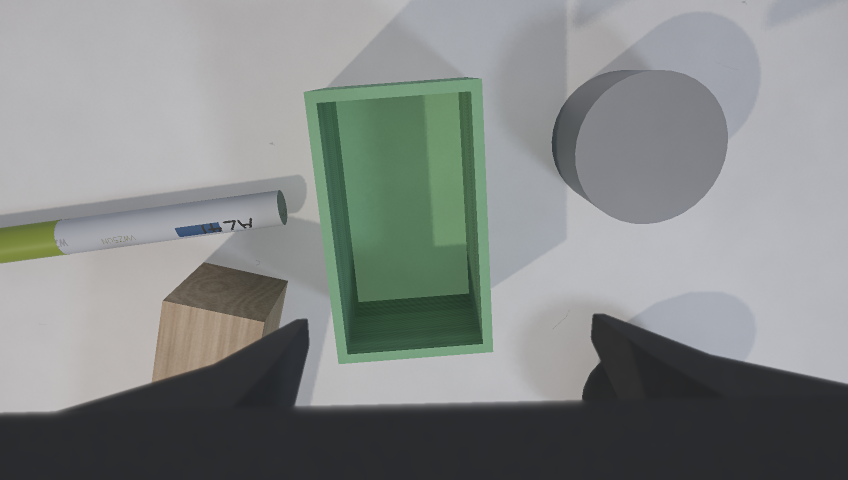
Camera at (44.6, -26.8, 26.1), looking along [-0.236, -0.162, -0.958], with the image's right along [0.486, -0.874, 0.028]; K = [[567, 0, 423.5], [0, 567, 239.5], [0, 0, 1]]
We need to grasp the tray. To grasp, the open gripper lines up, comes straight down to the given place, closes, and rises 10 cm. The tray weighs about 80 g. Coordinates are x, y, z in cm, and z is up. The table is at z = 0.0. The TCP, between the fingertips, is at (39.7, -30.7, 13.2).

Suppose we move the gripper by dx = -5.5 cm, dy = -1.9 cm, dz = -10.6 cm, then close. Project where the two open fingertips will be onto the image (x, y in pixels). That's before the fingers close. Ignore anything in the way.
(331, 343) and (486, 341)

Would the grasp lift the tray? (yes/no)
no

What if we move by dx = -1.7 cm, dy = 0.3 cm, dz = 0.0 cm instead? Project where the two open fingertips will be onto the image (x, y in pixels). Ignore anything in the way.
(267, 378) and (543, 373)

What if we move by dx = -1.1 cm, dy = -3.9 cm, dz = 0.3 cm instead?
(424, 435) and (693, 429)

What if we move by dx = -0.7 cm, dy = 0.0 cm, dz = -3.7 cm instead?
(318, 298) and (542, 294)

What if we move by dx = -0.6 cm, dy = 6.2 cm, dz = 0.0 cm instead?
(59, 236) and (363, 232)

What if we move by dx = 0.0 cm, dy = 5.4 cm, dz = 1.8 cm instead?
(54, 255) and (403, 250)

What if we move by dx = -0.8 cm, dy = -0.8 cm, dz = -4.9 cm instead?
(344, 296) and (552, 293)

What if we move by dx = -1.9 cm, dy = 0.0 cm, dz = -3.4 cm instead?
(300, 332) and (525, 328)
